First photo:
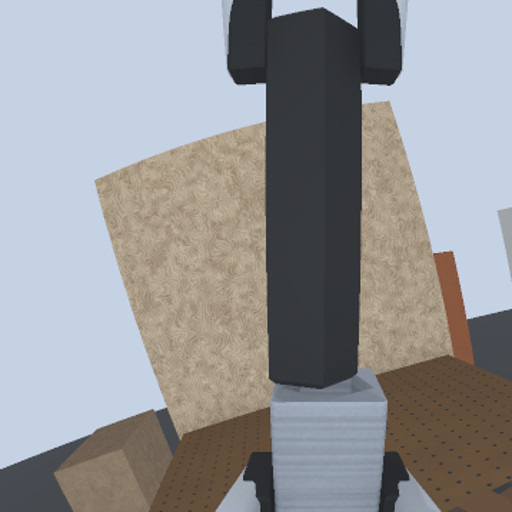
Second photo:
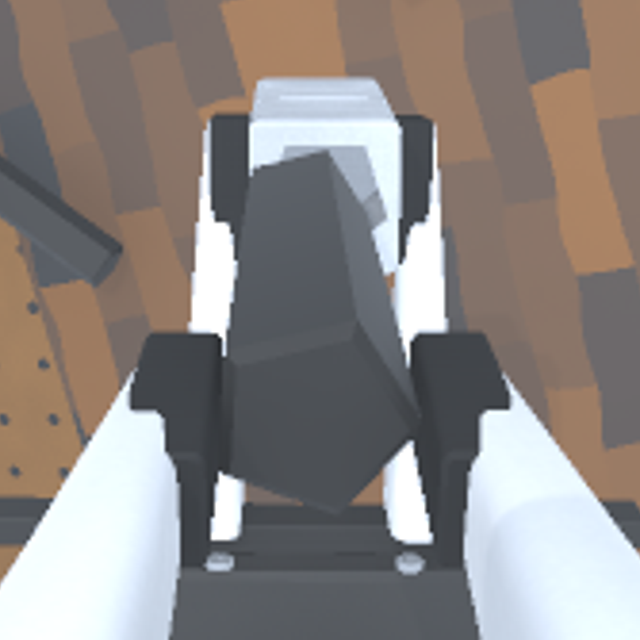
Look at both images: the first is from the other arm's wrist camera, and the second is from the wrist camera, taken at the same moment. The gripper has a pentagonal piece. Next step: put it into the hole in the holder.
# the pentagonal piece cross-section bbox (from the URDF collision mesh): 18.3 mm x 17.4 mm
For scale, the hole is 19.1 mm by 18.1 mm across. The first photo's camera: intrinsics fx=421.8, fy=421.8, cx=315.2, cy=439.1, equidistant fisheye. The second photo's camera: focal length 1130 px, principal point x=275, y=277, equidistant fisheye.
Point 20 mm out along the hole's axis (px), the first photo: x=328, y=287
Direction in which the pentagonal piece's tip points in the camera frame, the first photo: [0.00, 0.91, 0.42]
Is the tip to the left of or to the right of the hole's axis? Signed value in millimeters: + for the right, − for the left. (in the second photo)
-3
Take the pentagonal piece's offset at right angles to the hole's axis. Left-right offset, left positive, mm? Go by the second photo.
3 mm
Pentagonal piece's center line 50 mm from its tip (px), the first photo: x=311, y=133
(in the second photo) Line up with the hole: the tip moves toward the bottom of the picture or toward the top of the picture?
Up
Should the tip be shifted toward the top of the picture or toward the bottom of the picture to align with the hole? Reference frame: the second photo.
Up
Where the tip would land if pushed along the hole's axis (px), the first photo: x=311, y=384
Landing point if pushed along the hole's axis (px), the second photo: x=301, y=205
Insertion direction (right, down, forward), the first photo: [0.00, 0.90, 0.44]
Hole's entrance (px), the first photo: x=327, y=382
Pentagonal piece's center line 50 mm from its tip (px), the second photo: x=307, y=321
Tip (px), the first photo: x=311, y=377
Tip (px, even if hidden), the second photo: x=302, y=207
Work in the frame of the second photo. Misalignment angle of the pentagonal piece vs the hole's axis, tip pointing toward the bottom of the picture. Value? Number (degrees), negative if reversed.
+1
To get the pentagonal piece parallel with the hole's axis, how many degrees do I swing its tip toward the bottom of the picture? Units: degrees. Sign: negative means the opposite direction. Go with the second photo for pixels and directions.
-1
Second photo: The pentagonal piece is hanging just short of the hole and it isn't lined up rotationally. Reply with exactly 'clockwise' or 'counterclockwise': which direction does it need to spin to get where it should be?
clockwise
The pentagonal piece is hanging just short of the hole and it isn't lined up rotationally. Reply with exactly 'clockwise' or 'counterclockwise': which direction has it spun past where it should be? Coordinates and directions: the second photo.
counterclockwise
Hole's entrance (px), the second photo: x=324, y=199
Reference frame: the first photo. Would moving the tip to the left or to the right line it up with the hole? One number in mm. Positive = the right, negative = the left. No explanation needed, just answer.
+3
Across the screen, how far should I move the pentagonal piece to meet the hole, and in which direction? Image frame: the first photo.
3 mm to the right
